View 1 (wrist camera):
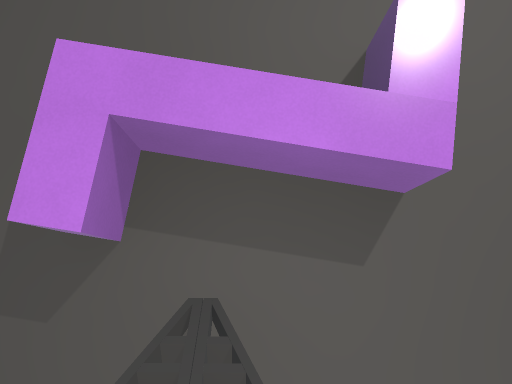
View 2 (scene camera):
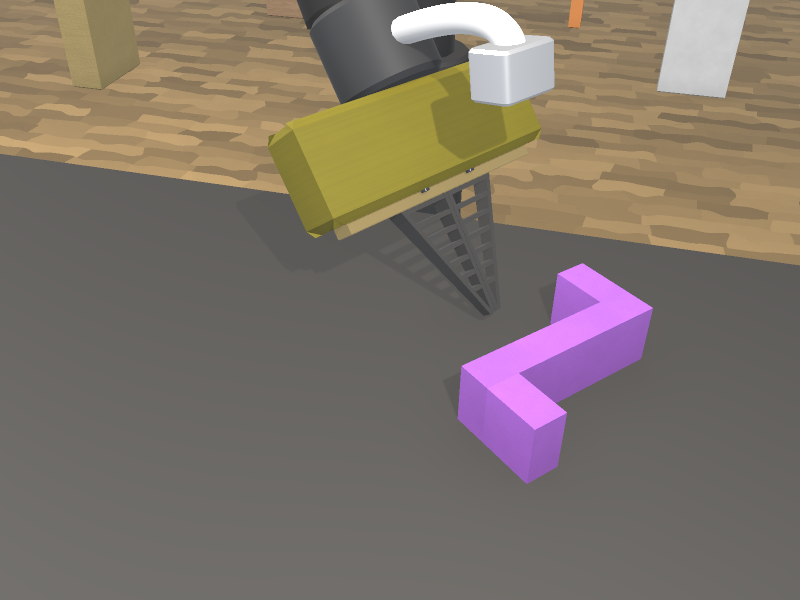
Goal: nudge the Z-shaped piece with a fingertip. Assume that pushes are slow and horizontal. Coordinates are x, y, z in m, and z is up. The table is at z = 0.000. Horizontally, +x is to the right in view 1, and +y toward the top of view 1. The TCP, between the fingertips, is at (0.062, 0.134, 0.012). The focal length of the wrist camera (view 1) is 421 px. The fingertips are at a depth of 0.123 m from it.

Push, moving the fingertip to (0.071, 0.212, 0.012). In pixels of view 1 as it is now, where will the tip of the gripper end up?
(234, 57)

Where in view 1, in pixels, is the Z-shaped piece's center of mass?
(249, 124)

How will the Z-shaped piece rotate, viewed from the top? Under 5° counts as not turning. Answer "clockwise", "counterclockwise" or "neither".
clockwise
